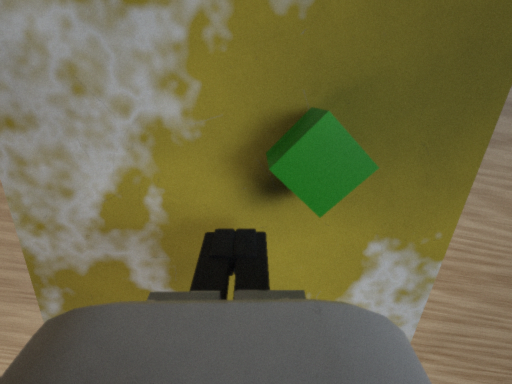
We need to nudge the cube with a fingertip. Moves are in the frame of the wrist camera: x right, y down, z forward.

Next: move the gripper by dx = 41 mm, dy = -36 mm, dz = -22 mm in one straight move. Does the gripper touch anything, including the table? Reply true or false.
true

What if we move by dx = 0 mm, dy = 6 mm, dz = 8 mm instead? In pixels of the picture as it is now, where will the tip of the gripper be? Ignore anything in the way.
[237, 246]

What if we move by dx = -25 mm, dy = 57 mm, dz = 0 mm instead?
[184, 356]

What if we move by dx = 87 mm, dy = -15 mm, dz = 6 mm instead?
[408, 207]

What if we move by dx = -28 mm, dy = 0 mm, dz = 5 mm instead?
[180, 236]
